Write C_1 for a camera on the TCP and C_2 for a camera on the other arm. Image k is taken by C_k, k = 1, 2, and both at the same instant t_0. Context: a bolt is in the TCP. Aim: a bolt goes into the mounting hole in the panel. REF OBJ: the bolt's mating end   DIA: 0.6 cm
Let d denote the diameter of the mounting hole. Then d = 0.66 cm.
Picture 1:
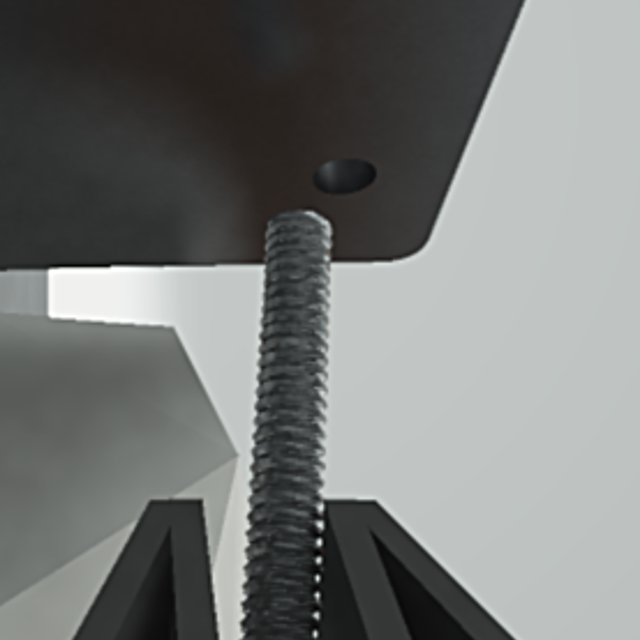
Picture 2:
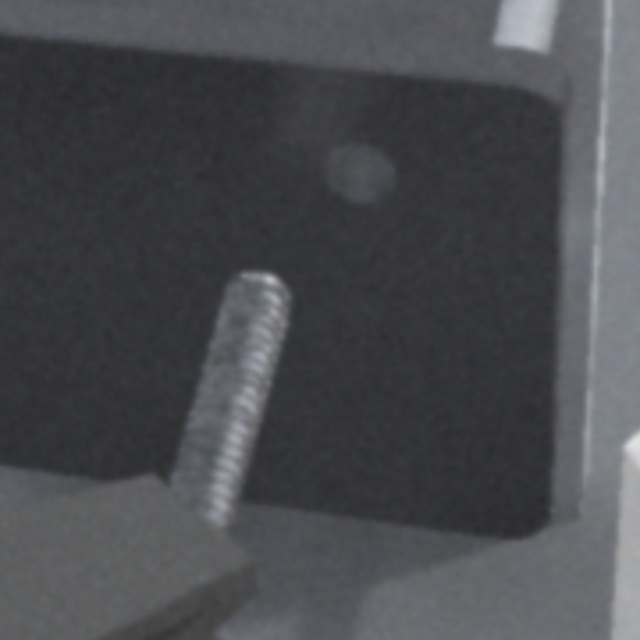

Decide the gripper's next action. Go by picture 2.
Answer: Tilt the bolt's back end 9 degrees towards the camera, pivoting on its leading end. Move the bolt 5.4 mm right and 8.2 mm towards the camera. Then guide it straight in.

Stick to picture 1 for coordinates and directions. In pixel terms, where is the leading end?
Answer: (299,226)

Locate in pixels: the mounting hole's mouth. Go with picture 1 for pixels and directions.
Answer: (344,177)

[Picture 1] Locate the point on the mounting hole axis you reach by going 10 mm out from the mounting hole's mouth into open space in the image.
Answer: (359,262)

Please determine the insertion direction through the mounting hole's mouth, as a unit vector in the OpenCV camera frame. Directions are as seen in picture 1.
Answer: [-0.03, -0.78, 0.62]

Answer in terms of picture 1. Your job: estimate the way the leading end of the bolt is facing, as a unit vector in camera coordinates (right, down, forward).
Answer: [0.13, -0.77, 0.63]

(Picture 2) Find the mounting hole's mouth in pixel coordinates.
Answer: (359,173)

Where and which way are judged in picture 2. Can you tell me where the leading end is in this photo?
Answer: (259,293)

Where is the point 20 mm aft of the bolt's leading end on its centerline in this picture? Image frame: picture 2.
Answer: (209,474)

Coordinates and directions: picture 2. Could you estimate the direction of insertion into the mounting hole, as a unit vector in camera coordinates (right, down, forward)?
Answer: [0.27, -0.51, 0.82]

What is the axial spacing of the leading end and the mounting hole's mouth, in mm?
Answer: 10.2 mm

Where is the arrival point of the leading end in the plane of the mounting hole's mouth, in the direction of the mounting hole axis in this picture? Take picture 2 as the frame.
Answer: (281,222)

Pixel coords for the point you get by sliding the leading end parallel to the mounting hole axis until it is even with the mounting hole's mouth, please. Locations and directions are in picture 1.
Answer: (286,136)
